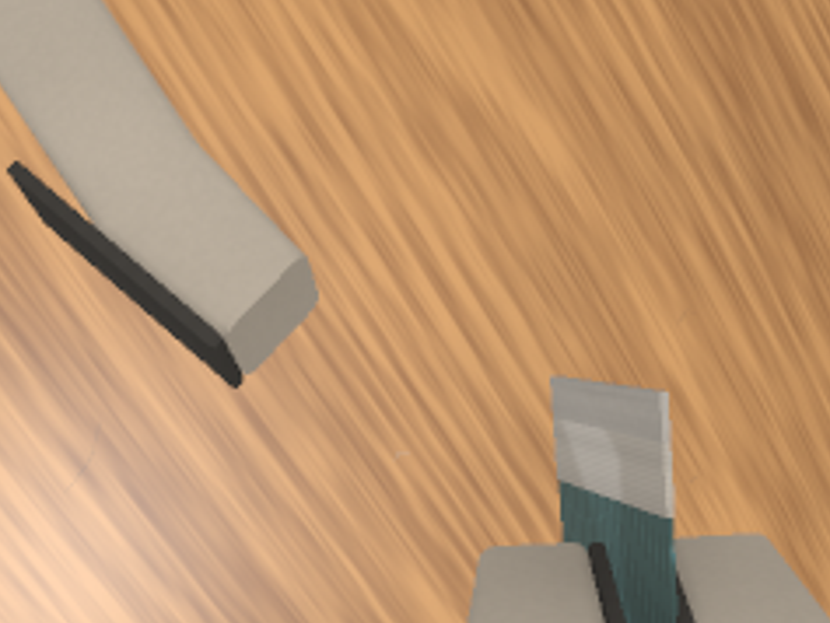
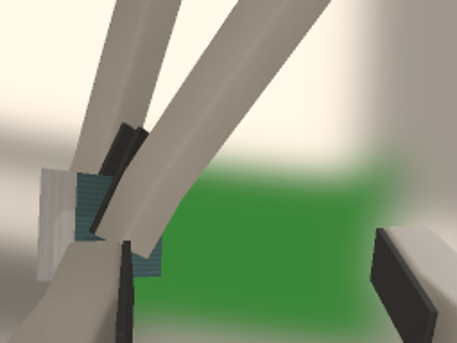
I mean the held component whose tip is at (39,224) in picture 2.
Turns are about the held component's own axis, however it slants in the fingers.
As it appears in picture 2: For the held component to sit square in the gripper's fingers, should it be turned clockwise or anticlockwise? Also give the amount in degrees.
Clockwise, 15.5 degrees
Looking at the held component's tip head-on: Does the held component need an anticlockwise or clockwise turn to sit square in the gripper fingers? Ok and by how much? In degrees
Clockwise, 15.5 degrees
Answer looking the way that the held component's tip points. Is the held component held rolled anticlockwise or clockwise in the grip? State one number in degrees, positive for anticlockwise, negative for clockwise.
-15.5
